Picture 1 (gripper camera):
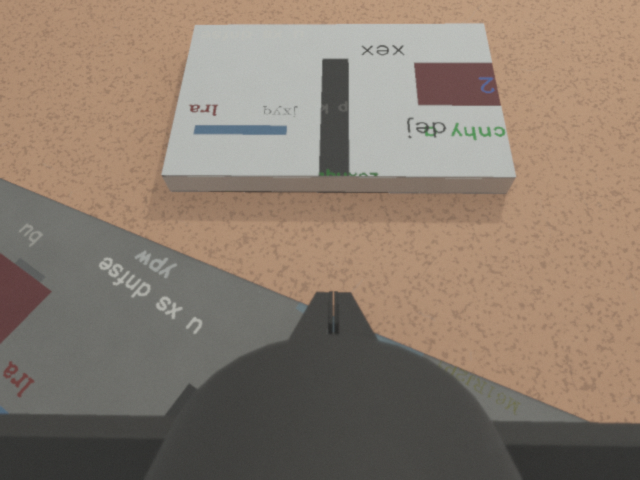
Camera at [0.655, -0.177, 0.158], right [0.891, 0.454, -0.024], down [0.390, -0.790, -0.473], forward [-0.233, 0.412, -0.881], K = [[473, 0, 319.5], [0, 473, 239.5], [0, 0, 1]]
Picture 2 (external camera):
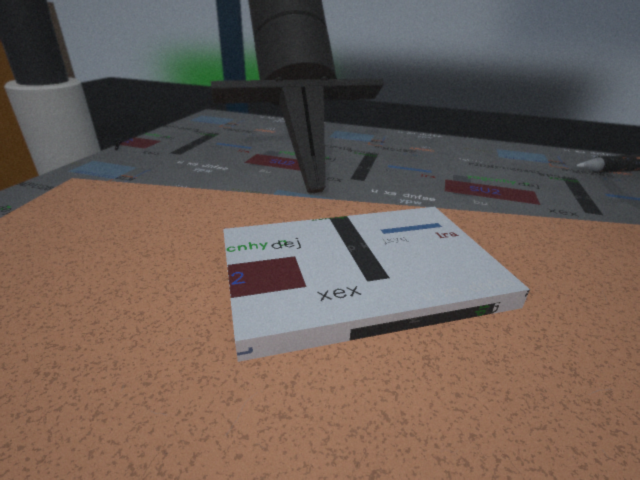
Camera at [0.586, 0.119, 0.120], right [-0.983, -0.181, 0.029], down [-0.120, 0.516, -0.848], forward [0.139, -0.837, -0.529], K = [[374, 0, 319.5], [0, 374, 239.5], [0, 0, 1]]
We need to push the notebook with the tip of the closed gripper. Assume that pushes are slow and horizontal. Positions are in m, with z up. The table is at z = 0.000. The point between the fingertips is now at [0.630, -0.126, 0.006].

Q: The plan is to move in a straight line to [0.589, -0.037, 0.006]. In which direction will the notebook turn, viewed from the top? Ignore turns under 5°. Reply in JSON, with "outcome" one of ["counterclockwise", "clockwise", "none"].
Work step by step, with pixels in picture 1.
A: The push goes from [333, 303] to [339, 92].
In picture 1, it goes mostly up.
The center of mass is at [337, 102].
The push's line passes through the center of mass.
Pushing up, through the center of mass, slides it with almost no turn.
Answer: {"outcome": "none"}
